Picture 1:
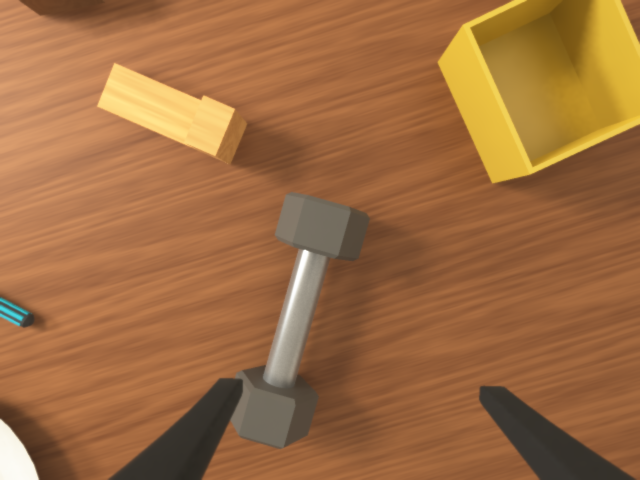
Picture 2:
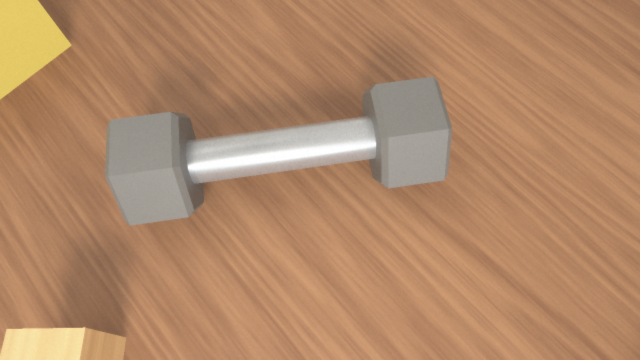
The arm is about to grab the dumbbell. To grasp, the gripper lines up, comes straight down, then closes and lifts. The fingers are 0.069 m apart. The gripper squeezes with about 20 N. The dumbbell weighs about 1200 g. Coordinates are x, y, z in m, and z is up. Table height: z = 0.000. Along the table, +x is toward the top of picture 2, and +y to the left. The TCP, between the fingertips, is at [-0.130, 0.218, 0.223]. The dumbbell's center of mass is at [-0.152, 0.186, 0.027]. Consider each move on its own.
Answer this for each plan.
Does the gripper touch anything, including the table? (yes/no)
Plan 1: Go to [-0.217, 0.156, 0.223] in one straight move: no
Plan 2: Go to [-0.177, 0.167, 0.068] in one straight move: no
